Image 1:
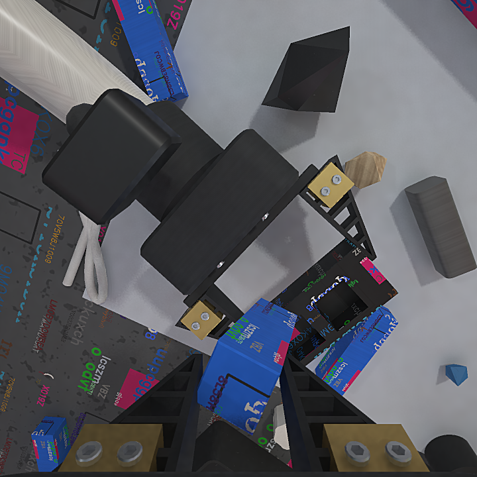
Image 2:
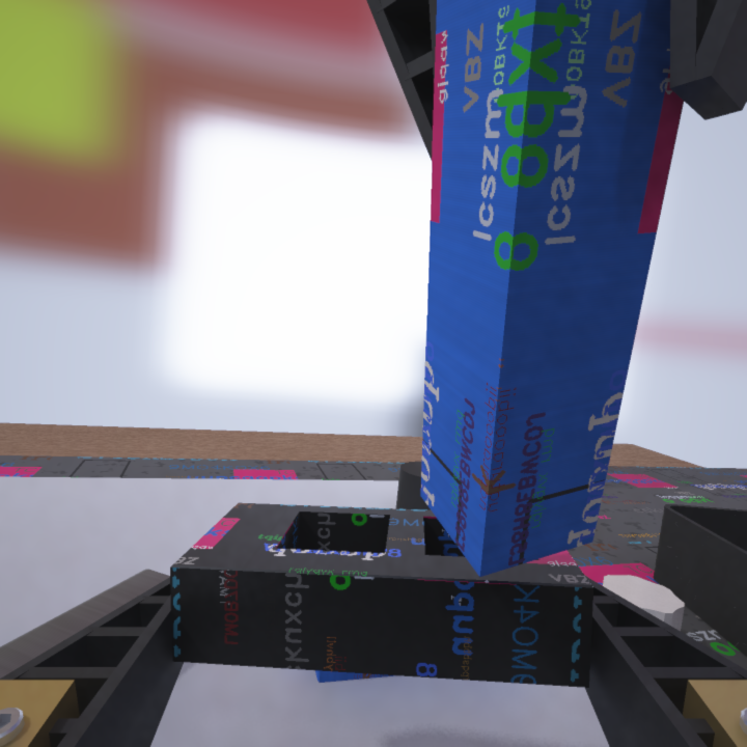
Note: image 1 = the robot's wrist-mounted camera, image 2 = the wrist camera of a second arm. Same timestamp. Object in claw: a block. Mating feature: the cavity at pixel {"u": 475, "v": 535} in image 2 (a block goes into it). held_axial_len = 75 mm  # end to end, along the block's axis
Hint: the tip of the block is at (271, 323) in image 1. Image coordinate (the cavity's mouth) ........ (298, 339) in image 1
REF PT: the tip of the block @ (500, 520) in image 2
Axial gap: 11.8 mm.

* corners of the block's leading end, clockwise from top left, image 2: (424, 499), (516, 476), (586, 543), (481, 576)

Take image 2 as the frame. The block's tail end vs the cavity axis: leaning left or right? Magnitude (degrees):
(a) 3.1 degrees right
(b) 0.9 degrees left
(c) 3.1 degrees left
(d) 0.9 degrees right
a

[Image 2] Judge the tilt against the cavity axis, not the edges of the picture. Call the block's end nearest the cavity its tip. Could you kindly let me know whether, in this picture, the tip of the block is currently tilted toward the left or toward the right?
The tip is tilted toward the left.
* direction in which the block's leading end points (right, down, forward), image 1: [0.24, 0.01, 0.97]

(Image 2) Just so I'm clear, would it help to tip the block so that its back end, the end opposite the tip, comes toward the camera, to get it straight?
No

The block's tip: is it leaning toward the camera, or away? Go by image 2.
away
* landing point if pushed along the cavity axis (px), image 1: (269, 313)

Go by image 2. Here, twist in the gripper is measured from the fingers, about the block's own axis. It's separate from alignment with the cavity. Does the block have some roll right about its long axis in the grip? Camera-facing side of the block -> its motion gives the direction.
no

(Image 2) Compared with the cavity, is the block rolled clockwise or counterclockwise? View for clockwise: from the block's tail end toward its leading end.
counterclockwise

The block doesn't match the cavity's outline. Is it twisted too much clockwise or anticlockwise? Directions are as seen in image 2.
anticlockwise
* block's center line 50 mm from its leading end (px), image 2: (536, 201)

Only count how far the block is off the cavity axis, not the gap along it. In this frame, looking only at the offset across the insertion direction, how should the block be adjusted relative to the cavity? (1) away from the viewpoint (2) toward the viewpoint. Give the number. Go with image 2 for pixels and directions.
1

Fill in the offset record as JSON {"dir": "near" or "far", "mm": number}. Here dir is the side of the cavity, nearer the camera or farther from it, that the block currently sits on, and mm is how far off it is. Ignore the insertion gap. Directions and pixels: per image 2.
{"dir": "near", "mm": 22.6}
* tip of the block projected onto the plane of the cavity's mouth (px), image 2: (498, 589)
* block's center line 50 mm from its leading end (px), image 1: (251, 357)
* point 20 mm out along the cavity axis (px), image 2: (478, 442)
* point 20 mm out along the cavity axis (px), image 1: (305, 361)
